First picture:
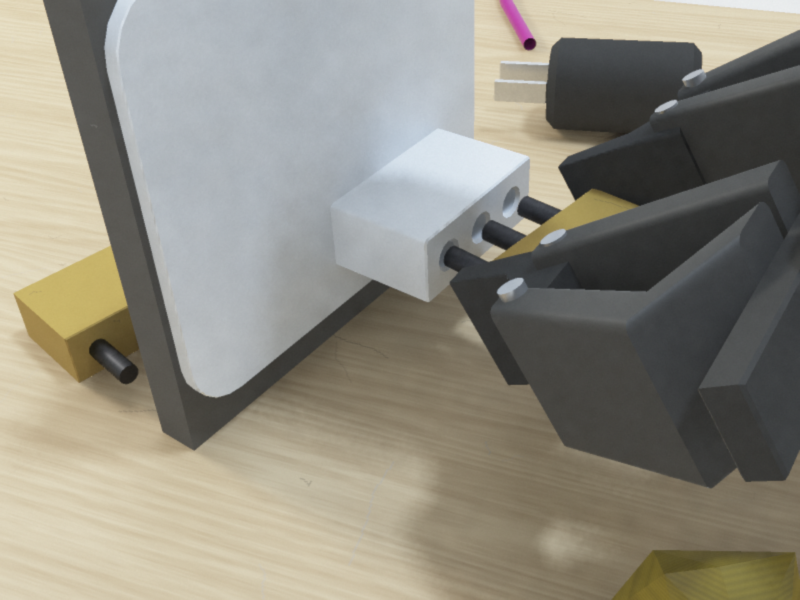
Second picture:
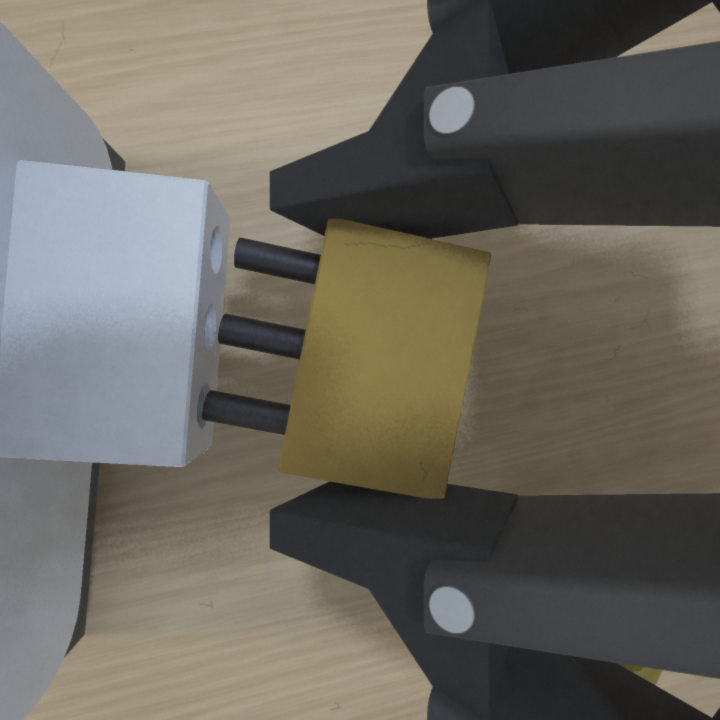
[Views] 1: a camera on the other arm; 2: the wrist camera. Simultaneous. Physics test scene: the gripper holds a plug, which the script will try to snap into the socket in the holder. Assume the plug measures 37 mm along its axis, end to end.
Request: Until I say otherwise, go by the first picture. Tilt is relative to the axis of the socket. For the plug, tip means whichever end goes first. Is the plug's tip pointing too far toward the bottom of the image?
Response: No

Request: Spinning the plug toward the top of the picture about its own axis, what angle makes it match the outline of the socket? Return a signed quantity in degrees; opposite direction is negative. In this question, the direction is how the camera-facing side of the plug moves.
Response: 1

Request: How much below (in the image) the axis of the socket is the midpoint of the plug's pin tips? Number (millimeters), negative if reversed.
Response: 0.0

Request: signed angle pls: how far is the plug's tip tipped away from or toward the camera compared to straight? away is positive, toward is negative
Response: +6°

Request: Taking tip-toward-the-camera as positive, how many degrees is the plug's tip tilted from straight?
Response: -6 degrees
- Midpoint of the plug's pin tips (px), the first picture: [488, 230]
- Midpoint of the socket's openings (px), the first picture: [481, 227]
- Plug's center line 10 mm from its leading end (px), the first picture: [526, 247]
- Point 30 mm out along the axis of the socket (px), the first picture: [608, 273]
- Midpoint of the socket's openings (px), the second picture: [210, 327]
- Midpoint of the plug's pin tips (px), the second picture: [222, 328]
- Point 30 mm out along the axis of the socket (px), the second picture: [402, 343]
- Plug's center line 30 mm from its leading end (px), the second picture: [411, 366]
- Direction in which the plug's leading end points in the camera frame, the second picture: [-0.98, -0.19, -0.08]
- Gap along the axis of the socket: 1.9 mm
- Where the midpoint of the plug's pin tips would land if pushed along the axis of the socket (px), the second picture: [210, 327]
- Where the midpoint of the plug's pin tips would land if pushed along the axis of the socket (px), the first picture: [481, 227]

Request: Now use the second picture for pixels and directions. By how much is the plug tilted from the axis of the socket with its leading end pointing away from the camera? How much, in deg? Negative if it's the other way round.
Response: 1

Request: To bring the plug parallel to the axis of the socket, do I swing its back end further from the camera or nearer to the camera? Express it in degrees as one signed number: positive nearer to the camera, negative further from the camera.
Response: -1
